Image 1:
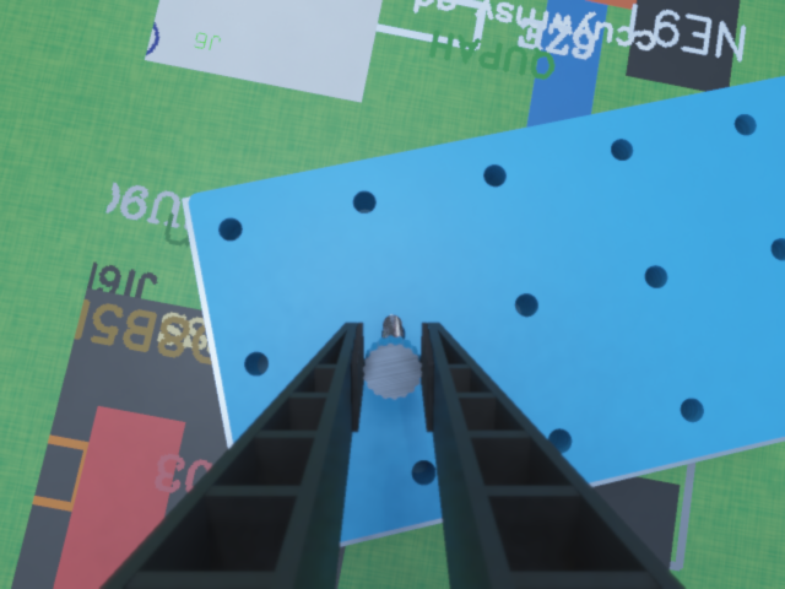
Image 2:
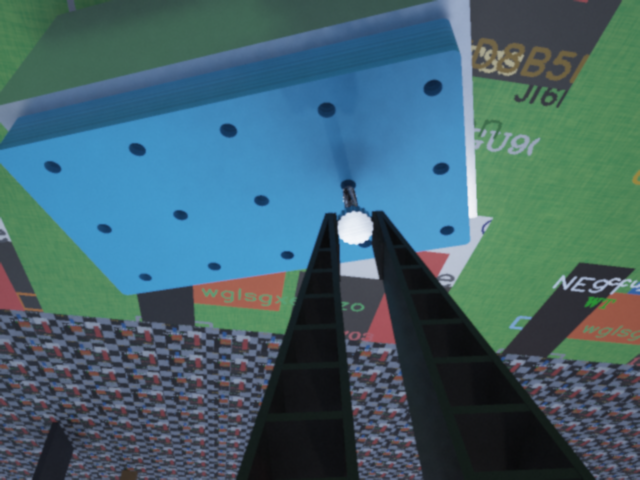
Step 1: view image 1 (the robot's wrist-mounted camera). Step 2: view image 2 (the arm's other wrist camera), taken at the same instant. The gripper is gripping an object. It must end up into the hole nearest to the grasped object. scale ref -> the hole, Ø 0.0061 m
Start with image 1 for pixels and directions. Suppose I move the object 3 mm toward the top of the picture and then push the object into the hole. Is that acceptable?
Not yet. That move goes the wrong way. Tilt the object's back end 2° to the right and 22° toward the top of the picture, pivoting on its leading end. Move the object 3 mm toward the bottom of the picture. Then slide it straight in.

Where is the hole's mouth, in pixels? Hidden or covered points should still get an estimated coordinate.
[393, 334]

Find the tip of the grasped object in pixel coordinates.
[392, 323]

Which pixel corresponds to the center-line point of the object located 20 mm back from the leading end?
[392, 351]

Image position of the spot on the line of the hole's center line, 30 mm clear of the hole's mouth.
[399, 325]

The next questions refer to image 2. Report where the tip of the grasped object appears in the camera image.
[348, 192]

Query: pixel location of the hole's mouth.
[348, 185]

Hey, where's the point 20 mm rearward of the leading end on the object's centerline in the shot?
[352, 213]

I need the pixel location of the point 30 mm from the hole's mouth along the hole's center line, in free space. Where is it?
[350, 245]

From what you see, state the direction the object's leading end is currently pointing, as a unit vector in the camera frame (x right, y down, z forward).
[-0.01, -0.45, 0.89]

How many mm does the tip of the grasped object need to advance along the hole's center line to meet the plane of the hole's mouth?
1 mm

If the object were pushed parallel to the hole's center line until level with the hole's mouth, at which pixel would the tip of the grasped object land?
[348, 190]

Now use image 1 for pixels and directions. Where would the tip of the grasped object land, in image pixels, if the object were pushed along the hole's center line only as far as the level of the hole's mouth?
[392, 323]

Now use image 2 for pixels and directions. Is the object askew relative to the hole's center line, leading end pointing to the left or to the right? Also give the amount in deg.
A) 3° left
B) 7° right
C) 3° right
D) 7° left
A

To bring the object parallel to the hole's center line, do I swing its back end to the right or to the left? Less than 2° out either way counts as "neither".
Left
